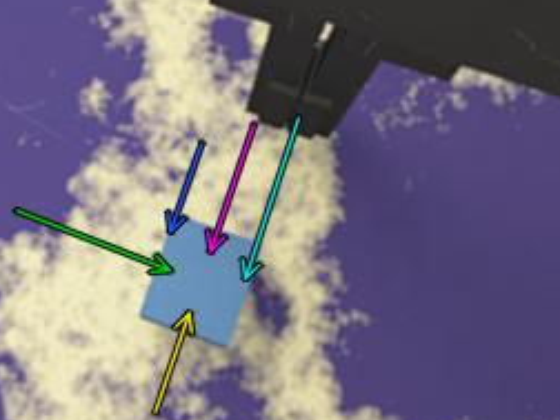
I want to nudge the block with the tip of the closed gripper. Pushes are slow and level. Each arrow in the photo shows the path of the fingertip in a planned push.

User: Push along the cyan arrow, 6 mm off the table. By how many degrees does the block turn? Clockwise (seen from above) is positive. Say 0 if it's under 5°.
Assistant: 21

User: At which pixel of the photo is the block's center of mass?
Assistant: [200, 281]

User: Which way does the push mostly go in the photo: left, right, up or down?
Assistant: down

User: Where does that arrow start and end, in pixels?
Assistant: From [299, 117] to [245, 278]
